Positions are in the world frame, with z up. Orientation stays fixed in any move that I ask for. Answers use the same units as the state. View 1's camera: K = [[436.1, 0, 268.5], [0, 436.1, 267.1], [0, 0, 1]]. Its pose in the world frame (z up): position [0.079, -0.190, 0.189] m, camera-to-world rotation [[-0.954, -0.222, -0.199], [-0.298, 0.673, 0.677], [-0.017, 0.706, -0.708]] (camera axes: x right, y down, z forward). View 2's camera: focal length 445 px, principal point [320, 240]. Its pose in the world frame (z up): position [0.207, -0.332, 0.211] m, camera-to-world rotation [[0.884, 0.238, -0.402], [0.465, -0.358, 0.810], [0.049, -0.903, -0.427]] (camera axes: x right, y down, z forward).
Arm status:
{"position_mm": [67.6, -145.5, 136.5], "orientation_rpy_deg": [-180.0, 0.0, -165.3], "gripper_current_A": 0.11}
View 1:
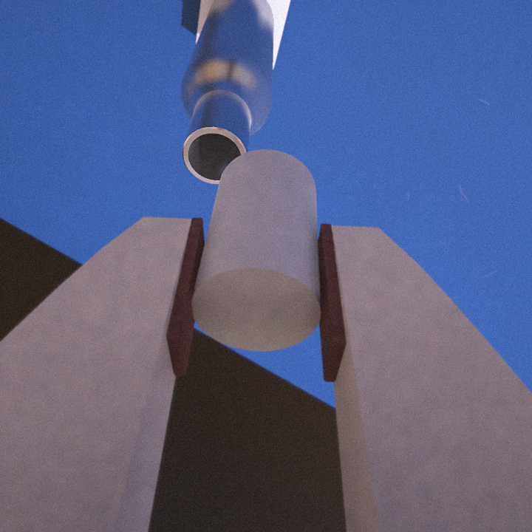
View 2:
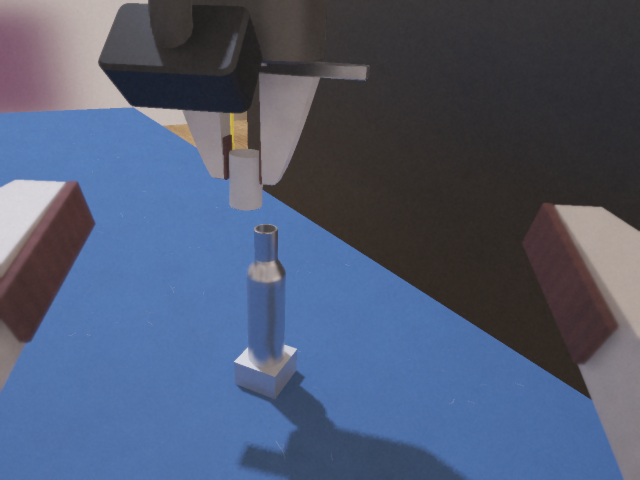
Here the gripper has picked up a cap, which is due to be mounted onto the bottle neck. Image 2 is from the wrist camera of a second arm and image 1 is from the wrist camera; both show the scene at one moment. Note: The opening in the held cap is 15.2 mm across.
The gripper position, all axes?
[67.6, -145.5, 136.5]

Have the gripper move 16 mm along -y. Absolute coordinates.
[67.6, -161.5, 136.5]
